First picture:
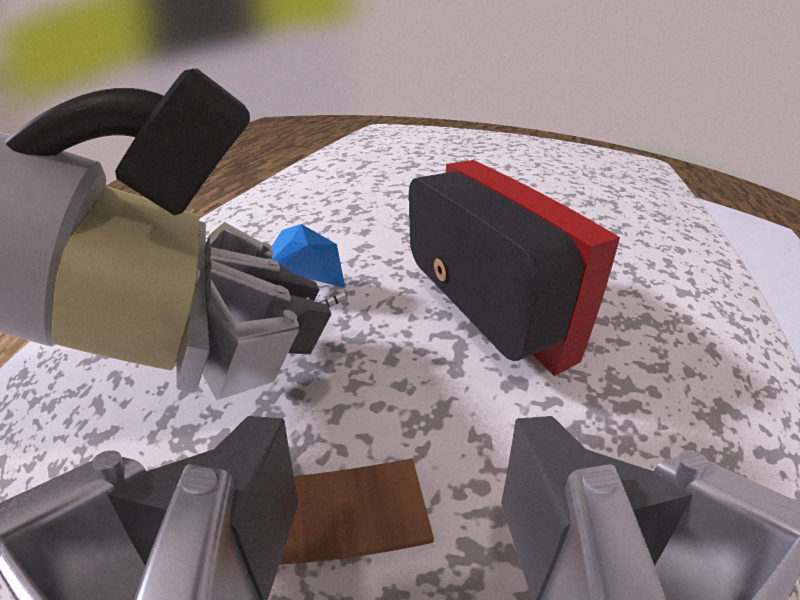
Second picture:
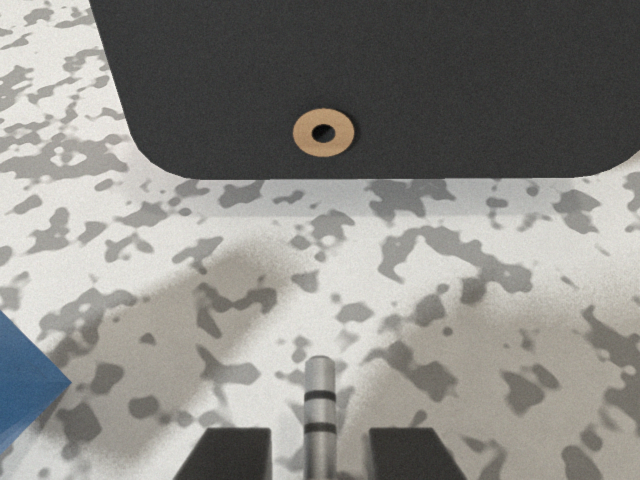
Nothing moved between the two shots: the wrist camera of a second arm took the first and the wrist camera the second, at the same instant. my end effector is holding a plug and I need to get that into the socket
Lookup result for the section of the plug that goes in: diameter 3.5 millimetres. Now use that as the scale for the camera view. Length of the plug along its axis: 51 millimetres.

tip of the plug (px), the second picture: (319, 359)
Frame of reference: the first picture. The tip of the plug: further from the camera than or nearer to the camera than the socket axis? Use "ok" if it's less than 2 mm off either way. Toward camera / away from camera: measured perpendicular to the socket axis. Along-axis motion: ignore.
ok
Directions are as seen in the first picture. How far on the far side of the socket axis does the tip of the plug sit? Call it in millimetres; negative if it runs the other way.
1
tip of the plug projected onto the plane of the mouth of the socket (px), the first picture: (438, 268)
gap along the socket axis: 41 mm
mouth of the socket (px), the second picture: (323, 133)
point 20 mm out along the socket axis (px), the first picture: (396, 282)
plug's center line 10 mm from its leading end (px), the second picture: (320, 448)
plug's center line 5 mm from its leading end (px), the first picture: (334, 300)
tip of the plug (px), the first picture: (346, 295)
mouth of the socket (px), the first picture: (439, 269)
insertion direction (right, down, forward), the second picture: [-0.01, -0.76, 0.65]
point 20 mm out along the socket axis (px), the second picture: (325, 226)
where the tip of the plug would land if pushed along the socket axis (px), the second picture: (318, 132)
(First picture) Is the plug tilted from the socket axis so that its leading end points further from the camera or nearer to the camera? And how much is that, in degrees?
nearer, 5.0 degrees
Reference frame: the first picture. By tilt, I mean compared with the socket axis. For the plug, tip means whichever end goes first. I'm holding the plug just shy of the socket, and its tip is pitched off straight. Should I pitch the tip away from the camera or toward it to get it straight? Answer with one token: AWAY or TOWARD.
AWAY
